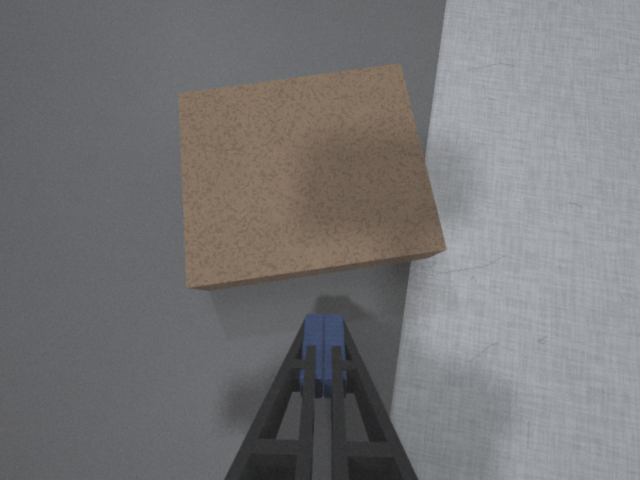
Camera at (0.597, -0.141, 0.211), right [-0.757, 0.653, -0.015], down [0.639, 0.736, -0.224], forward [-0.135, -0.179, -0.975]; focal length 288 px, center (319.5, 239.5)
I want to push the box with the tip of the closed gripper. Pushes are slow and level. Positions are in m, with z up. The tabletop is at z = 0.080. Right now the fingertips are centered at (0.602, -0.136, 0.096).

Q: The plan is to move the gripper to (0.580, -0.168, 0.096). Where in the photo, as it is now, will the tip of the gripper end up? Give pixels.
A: (311, 227)

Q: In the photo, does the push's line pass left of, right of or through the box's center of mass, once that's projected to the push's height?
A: Through it

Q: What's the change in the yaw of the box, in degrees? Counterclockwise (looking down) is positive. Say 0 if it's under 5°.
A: 0

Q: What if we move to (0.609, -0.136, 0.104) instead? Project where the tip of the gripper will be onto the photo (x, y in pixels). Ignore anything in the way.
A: (307, 340)

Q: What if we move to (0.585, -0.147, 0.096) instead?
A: (336, 273)
